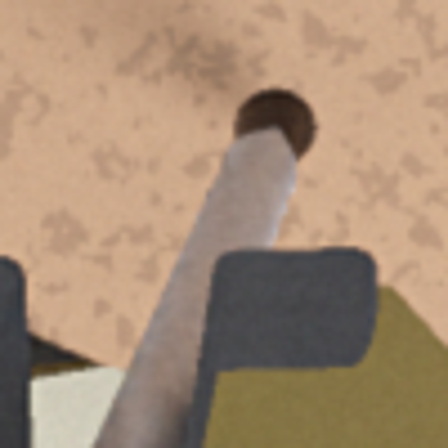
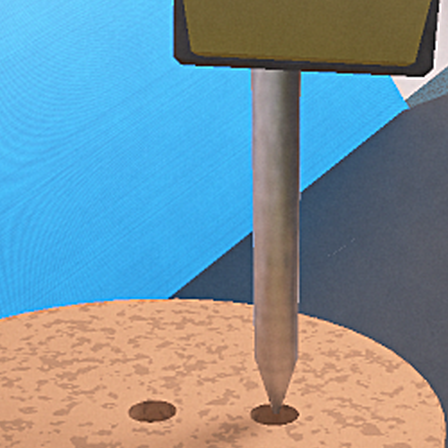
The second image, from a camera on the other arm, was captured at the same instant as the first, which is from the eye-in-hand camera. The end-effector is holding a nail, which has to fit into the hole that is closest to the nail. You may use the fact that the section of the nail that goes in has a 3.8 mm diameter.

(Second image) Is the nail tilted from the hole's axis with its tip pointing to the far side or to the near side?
far side
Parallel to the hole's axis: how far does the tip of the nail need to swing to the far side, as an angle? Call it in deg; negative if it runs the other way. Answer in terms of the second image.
-5
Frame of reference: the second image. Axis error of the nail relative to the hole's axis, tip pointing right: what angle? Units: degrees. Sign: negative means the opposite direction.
0
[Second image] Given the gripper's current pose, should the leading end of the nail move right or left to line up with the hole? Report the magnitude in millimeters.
left, 0.2 mm
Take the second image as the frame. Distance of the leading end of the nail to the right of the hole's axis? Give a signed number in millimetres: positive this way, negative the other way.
0.2
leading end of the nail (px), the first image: (275, 132)
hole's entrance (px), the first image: (275, 128)
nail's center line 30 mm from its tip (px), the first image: (176, 372)
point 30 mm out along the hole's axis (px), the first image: (244, 367)
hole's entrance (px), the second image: (274, 414)
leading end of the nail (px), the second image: (276, 412)
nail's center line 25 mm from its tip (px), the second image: (276, 140)
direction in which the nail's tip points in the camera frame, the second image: [0.00, 0.90, 0.43]
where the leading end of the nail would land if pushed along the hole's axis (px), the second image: (276, 414)
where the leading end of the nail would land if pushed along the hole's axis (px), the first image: (275, 131)
